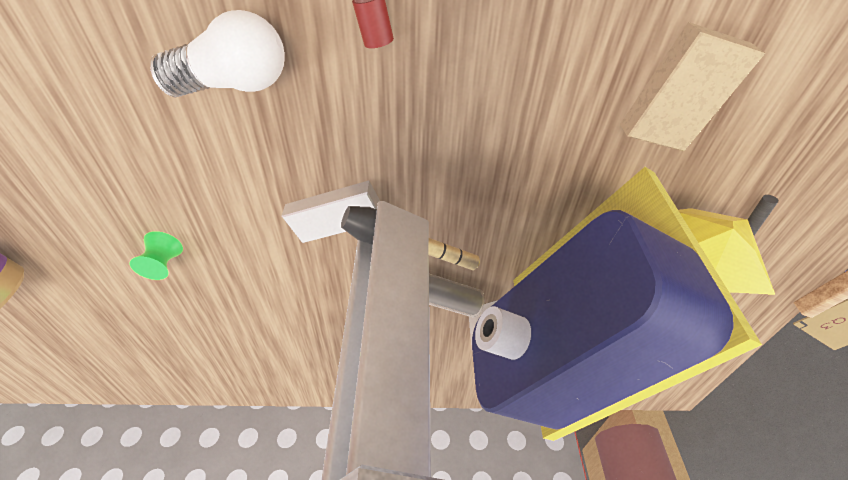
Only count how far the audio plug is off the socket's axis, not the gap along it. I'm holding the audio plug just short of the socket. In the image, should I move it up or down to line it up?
down
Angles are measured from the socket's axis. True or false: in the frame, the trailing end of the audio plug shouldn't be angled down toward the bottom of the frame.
True
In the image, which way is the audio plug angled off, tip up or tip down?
Tip up
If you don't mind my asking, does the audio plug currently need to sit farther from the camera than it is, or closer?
closer
